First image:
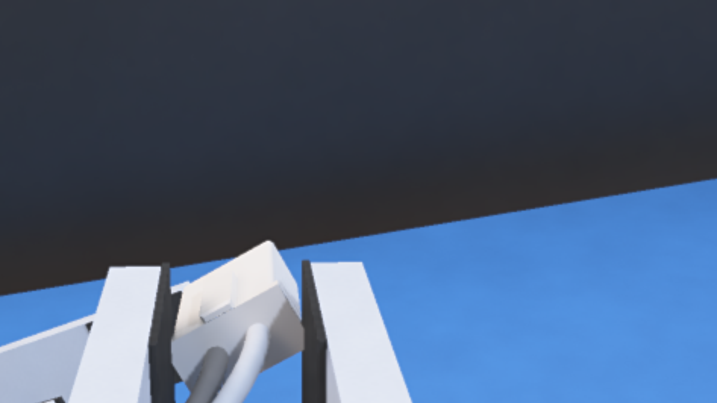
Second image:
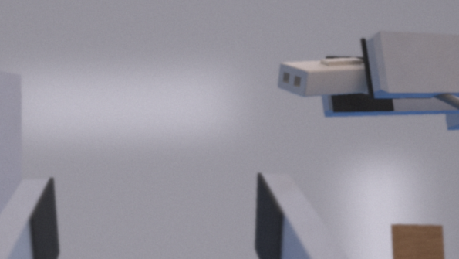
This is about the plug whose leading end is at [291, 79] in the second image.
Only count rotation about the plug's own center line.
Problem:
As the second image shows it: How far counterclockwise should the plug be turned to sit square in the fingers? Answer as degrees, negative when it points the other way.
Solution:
+29

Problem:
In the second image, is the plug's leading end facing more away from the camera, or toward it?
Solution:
Toward
